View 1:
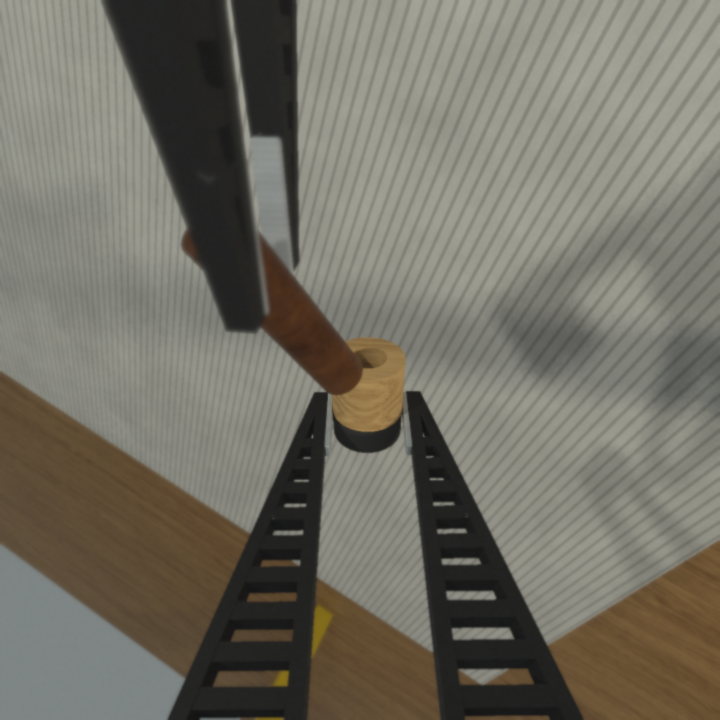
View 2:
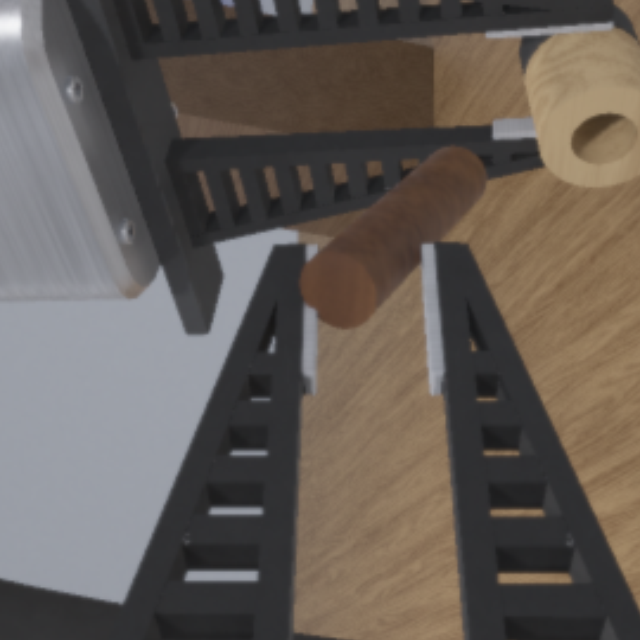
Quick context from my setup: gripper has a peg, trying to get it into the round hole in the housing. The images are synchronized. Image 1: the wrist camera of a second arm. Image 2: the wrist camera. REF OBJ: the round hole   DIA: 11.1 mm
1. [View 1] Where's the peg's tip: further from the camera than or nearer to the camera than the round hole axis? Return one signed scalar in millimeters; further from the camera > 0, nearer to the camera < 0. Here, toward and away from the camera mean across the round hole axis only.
-25.4
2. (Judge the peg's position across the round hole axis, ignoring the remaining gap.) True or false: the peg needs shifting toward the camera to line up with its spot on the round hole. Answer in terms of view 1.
False
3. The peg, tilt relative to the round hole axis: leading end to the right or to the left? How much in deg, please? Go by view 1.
22.6° right
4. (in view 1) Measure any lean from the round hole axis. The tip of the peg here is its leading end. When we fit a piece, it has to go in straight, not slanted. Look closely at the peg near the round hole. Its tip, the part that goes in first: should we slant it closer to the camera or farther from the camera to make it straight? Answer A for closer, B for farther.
A
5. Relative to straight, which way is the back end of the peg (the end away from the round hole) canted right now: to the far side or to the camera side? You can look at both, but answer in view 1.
Camera side
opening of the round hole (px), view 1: (367, 357)
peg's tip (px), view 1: (341, 374)
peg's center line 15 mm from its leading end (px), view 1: (309, 338)
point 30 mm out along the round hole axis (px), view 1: (368, 257)
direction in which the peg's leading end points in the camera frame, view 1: [0.38, 0.49, 0.78]
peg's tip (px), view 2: (455, 177)
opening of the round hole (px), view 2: (604, 139)
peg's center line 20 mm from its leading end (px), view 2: (410, 220)
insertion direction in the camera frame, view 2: [0.03, -0.65, 0.76]
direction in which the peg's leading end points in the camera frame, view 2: [0.44, -0.30, 0.85]
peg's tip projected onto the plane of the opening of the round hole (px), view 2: (449, 126)
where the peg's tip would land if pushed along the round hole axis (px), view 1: (342, 417)
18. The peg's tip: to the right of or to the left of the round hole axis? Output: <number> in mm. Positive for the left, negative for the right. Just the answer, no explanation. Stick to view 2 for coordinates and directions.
+24.4
